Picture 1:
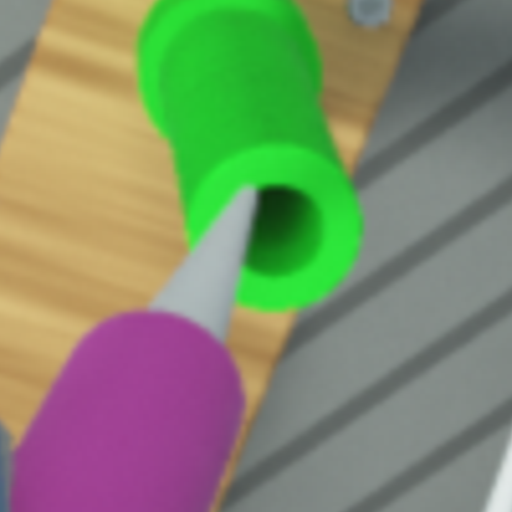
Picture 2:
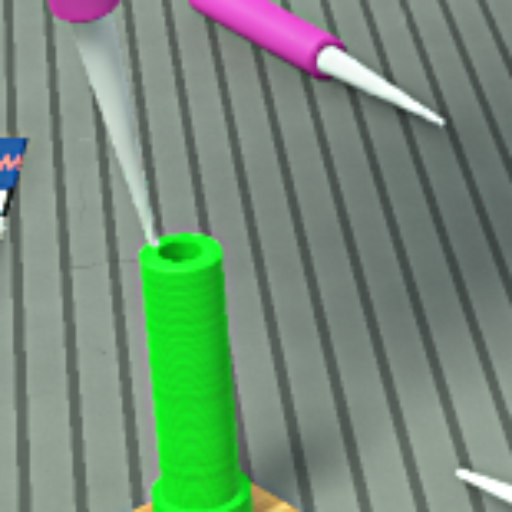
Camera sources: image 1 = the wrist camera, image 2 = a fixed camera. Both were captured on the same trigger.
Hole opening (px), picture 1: [275, 231]
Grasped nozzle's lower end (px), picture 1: [247, 195]
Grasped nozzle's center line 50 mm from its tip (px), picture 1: [155, 391]
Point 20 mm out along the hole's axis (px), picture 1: [298, 310]
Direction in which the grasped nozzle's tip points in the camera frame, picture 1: [0.15, -0.46, 0.88]
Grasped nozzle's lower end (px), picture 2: [154, 244]
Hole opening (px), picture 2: [180, 251]
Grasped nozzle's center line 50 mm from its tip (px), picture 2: [88, 7]
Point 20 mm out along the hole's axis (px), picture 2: [171, 151]
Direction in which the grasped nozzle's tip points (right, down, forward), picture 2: [0.11, 0.75, 0.65]
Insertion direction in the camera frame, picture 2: [-0.01, 0.86, 0.52]
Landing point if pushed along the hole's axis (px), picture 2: [155, 253]
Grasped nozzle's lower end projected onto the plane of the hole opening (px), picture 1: [246, 189]

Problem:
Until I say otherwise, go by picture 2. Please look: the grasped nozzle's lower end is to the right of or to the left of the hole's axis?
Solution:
Left

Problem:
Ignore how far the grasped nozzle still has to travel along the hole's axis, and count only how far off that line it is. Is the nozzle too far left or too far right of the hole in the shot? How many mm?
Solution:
Left, 4.5 mm

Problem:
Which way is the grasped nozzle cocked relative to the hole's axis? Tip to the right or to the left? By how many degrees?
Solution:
Right, 8°

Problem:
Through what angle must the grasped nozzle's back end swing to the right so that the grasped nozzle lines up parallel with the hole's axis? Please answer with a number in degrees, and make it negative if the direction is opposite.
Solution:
8

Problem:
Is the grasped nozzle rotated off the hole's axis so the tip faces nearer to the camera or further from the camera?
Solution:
Further

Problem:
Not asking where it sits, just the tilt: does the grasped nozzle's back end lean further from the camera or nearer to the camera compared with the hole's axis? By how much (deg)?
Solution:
Nearer, 8°
